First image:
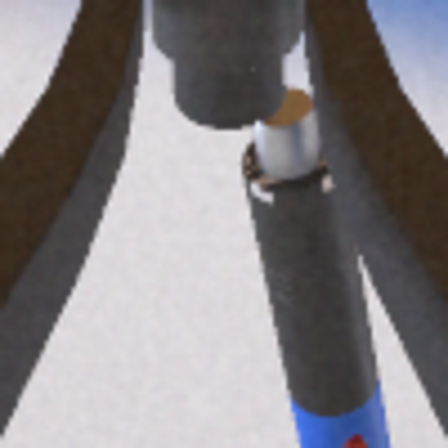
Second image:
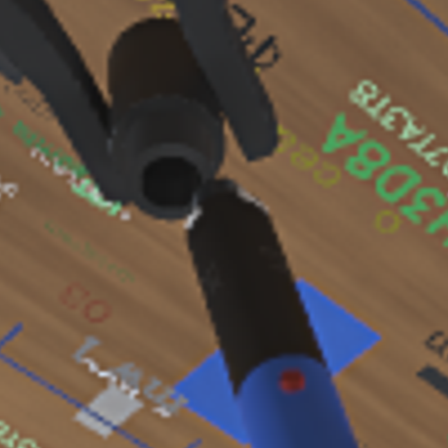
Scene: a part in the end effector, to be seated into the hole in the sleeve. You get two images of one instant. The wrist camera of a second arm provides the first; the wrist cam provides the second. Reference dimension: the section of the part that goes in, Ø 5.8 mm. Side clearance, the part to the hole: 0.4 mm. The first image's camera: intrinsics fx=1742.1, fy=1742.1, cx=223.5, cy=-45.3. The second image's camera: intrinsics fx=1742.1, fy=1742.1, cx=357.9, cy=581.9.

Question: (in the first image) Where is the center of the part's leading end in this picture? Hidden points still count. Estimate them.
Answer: x=281, y=106

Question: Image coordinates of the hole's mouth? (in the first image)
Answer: x=229, y=94

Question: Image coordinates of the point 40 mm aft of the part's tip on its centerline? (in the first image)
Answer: x=340, y=421

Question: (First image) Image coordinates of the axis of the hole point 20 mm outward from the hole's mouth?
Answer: x=237, y=270

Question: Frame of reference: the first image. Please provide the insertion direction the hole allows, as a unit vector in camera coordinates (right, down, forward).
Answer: [-0.04, -0.84, -0.54]

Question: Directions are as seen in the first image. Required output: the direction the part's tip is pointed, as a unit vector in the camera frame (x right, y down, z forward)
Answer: [-0.17, -0.83, -0.54]

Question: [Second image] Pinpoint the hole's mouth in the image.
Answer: x=170, y=182

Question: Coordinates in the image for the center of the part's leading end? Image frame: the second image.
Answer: x=218, y=200

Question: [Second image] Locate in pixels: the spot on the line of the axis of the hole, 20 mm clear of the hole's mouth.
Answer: x=179, y=296

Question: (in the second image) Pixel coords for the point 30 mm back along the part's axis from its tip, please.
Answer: x=276, y=368

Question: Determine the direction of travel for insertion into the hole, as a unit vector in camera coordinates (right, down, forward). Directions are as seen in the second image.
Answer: [-0.11, -0.72, 0.69]

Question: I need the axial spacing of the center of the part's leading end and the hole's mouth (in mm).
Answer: 3 mm

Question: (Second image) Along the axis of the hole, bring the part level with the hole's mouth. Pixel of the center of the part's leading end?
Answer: x=216, y=184

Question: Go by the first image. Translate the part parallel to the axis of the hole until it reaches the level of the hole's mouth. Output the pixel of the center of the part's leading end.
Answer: x=280, y=78

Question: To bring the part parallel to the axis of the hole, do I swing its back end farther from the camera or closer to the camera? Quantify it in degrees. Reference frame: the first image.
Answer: Closer, 0.4°

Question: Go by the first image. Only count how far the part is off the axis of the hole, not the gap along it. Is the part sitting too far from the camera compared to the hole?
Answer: Yes

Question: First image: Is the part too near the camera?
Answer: No

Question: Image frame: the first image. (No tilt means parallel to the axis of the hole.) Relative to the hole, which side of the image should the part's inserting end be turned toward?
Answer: Right

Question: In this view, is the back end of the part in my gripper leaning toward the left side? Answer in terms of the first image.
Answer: No

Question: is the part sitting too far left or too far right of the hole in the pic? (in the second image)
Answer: too far right

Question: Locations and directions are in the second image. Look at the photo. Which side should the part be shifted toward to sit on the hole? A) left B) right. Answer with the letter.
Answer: A
